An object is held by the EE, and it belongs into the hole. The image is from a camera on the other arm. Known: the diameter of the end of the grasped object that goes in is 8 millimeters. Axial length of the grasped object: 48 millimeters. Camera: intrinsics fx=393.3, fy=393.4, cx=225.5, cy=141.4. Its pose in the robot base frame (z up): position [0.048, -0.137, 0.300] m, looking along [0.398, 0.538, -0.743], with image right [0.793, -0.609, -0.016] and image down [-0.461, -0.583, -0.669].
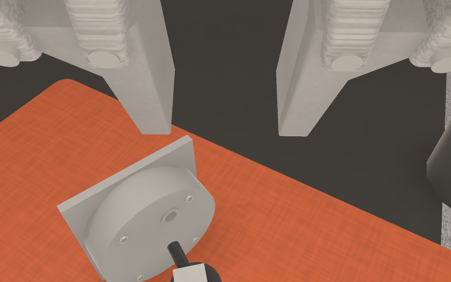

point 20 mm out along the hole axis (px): (187, 238)
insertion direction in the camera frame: [-0.61, -0.58, 0.54]
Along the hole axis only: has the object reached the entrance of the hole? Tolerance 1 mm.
no
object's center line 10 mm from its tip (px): (179, 257)
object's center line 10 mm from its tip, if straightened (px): (181, 256)
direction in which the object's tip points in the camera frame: [-0.49, -0.65, 0.58]
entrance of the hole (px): (170, 216)
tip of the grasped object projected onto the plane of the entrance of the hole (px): (158, 225)
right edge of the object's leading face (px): (178, 241)
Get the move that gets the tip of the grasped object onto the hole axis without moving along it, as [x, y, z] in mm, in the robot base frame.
[9.8, 0.0, 0.4]
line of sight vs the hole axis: 60 degrees
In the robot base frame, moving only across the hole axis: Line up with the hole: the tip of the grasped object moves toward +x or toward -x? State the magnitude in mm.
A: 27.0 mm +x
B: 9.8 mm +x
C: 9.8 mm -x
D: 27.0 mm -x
B
